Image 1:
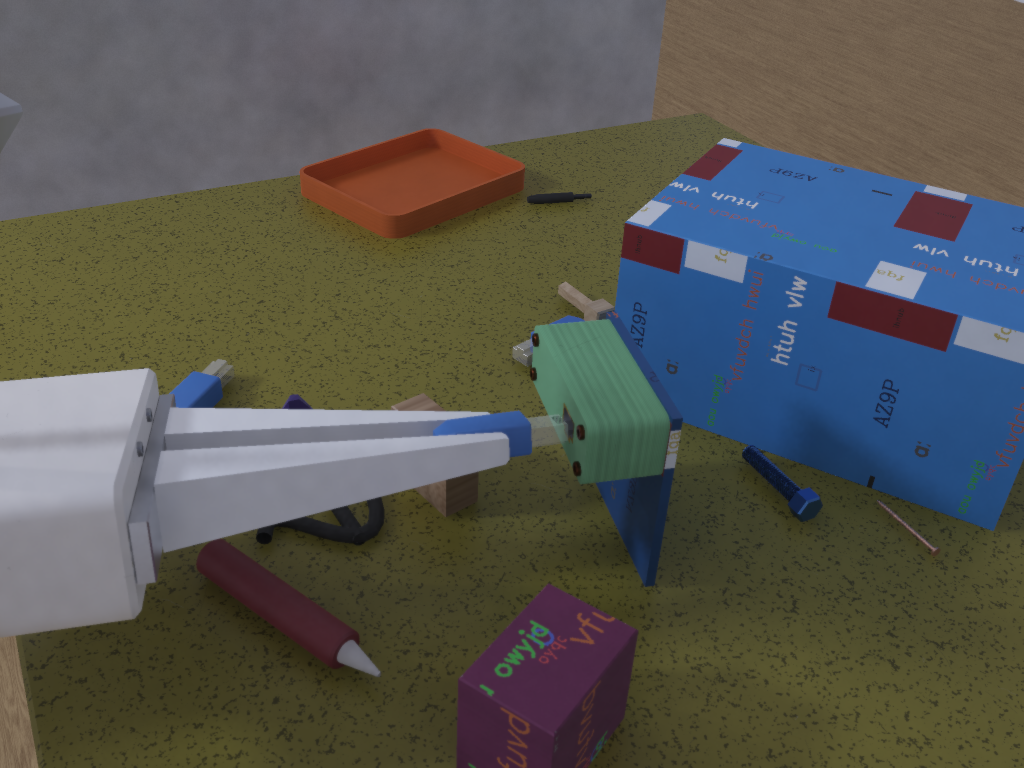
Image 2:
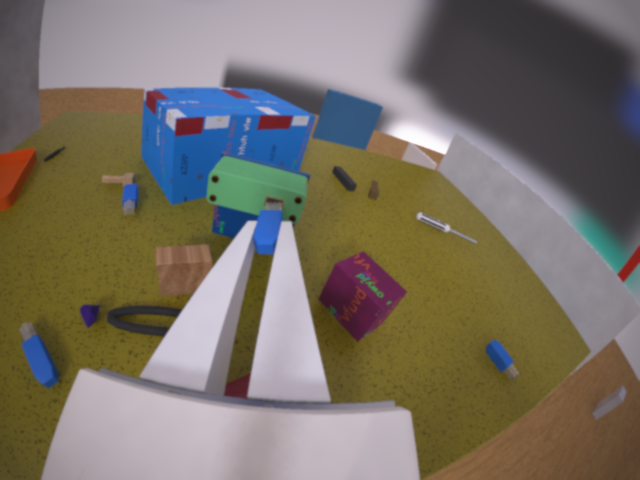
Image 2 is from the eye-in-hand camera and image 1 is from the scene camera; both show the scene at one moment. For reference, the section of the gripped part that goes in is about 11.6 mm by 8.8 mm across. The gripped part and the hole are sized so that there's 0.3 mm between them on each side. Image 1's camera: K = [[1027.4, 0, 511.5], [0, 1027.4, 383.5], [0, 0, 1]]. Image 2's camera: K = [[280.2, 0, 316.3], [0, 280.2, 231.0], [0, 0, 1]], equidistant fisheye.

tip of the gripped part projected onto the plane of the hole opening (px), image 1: (568,426)
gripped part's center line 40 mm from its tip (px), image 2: (267,239)
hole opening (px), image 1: (568,422)
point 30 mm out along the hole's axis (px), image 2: (268,226)
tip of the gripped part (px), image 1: (563,427)
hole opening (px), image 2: (274,203)
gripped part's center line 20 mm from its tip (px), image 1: (513,433)
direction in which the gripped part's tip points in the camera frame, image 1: [0.96, -0.11, 0.25]
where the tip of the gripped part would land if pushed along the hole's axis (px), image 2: (274,204)
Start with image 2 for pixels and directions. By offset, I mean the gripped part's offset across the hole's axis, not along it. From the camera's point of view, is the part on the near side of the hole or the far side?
The far side.
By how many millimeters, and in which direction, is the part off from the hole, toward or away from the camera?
1.6 mm away from the camera
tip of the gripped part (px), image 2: (273,206)
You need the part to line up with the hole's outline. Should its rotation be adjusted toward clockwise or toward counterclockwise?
It should be adjusted toward clockwise.
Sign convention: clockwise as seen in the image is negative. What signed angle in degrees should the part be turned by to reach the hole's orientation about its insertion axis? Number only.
-17
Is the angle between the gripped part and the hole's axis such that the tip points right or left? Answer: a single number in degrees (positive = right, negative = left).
-2
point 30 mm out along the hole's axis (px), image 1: (491,431)
